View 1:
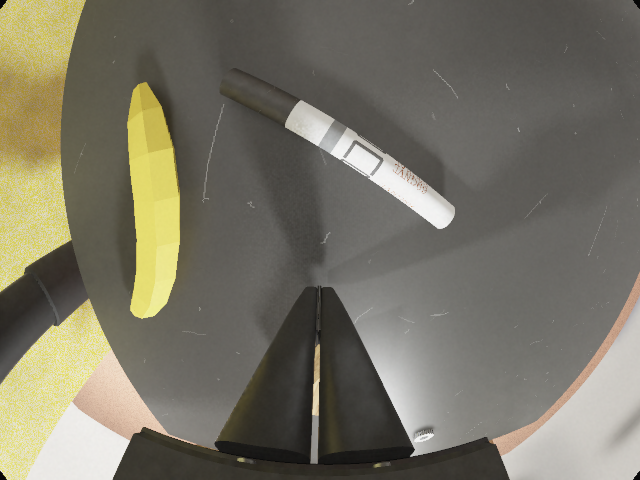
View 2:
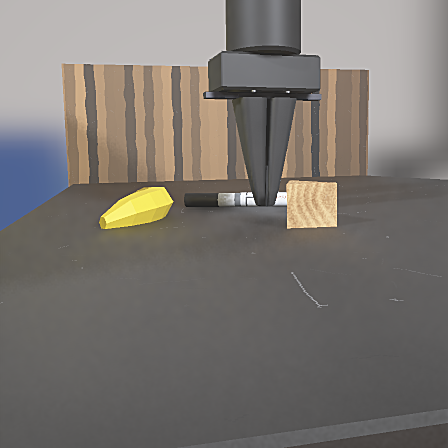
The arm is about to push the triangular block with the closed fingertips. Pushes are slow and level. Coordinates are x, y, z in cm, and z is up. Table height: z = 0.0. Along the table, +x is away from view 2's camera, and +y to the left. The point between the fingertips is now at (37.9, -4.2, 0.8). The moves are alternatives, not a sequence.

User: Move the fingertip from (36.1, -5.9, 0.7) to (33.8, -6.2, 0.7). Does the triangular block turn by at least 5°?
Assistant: No

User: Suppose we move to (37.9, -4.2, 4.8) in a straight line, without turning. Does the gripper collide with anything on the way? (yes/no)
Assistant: no

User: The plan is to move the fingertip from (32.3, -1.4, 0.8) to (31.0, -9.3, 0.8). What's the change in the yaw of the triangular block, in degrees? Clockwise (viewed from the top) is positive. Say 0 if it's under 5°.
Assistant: 70

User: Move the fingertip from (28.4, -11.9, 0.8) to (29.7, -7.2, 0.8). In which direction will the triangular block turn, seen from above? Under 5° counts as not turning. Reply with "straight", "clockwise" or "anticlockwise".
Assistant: clockwise

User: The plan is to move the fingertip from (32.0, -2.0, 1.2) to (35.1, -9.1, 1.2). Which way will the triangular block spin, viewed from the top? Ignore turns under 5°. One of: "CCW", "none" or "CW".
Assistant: CW

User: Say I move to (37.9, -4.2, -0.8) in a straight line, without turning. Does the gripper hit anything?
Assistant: Yes

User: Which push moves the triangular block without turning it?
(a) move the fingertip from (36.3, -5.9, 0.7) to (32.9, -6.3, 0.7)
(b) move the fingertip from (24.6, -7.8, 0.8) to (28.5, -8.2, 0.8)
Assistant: (a)

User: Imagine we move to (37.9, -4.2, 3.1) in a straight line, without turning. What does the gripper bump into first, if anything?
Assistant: Nothing

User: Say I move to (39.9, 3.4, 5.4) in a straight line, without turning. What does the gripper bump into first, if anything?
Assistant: Nothing
